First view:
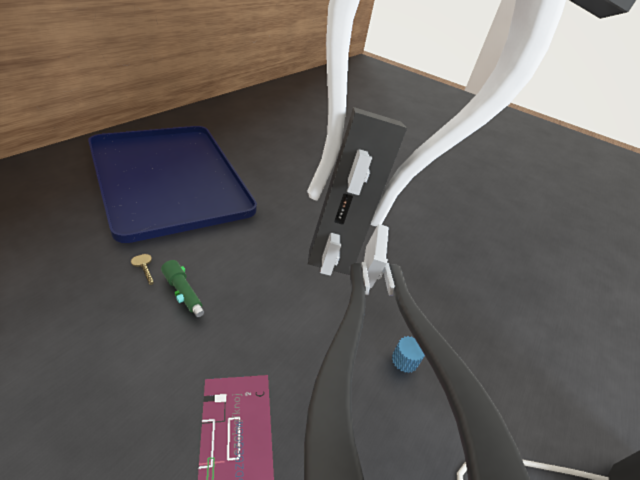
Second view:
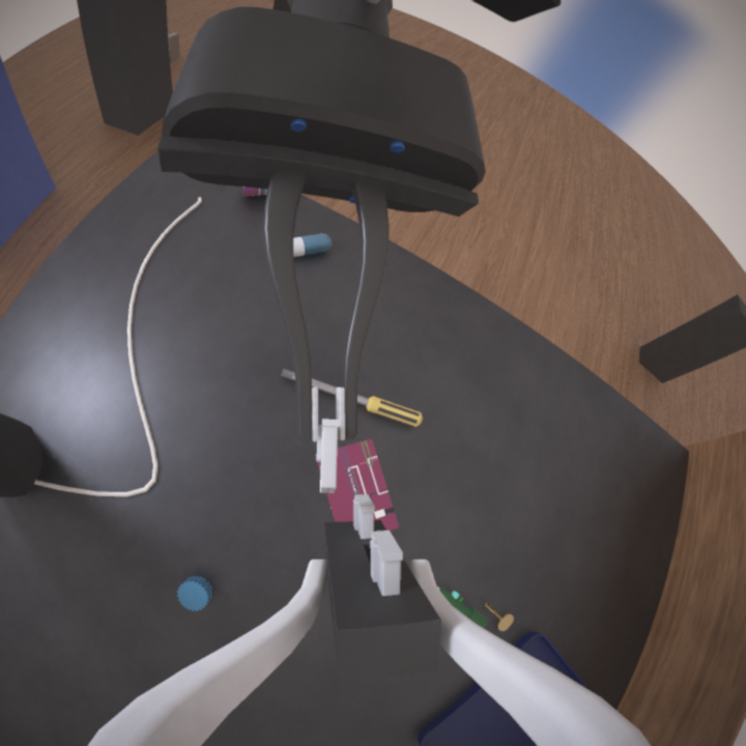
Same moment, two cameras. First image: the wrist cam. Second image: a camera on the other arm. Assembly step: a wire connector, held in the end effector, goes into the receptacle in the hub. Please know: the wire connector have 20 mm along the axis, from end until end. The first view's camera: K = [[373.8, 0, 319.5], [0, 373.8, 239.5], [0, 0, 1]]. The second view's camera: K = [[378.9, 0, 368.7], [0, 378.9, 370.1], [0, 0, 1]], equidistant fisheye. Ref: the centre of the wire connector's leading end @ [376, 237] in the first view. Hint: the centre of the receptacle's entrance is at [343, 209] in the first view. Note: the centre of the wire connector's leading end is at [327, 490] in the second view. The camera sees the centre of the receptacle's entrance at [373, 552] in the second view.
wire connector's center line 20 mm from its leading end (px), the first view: [372, 273]
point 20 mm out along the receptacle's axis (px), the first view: [344, 227]
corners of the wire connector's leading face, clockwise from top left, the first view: [378, 223], [388, 226], [375, 250], [365, 246]
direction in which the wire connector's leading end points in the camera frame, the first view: [0.18, -0.70, 0.69]
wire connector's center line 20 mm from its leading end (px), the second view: [329, 427]
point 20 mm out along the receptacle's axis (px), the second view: [373, 494]
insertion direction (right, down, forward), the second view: [0.01, 1.00, -0.07]
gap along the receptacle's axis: 21.7 mm
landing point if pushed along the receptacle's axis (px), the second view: [329, 555]
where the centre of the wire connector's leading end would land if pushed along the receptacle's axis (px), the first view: [372, 216]

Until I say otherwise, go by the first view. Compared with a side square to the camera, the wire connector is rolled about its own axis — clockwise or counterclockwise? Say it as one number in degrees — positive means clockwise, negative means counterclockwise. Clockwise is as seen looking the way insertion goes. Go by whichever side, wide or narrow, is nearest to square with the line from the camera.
16

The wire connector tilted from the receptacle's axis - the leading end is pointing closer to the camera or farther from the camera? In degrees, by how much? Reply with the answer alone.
closer, 17 degrees

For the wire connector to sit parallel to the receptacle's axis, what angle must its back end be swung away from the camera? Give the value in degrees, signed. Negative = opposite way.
-17

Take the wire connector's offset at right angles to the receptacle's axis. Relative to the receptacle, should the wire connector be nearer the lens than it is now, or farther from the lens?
Nearer

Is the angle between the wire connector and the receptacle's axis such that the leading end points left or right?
right

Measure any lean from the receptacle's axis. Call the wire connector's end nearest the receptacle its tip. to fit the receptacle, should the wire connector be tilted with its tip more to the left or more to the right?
left

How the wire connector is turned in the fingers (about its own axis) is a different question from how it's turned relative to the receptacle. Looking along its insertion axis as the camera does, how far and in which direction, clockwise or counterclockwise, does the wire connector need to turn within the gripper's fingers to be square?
It needs to turn 14° counterclockwise in the fingers.

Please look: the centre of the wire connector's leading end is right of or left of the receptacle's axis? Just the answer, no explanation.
right

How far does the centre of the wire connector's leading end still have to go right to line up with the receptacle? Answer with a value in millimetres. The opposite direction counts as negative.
-12.6
